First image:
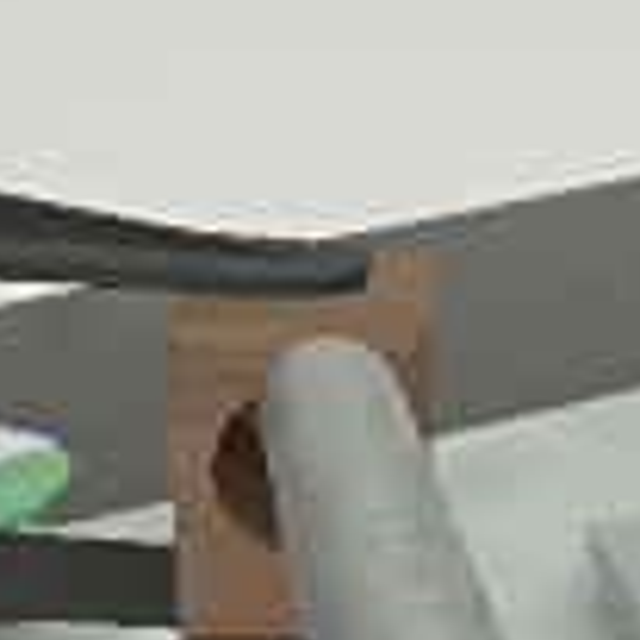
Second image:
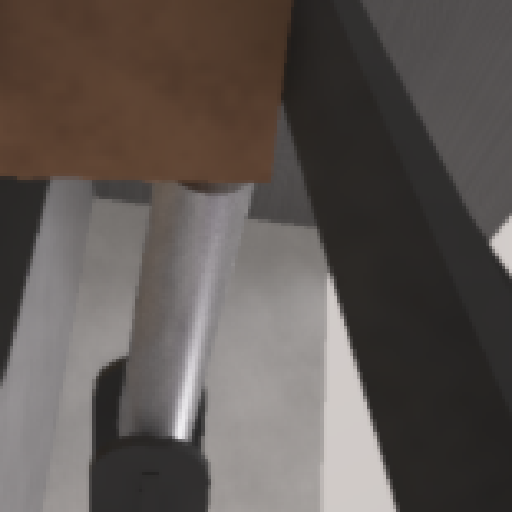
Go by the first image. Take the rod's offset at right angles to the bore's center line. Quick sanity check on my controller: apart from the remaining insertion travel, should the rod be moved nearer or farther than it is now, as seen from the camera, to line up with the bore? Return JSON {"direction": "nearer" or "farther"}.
{"direction": "farther"}
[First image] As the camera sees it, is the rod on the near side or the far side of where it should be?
the near side
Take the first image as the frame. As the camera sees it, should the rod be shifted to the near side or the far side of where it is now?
the far side
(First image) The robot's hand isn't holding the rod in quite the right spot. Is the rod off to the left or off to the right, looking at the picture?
It's off to the right.
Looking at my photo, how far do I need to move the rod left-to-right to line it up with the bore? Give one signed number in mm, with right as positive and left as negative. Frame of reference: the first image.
-2.3 mm
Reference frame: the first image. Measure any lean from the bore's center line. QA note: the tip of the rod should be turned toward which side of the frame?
Right
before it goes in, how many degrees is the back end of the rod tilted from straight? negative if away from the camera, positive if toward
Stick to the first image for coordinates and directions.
-3°
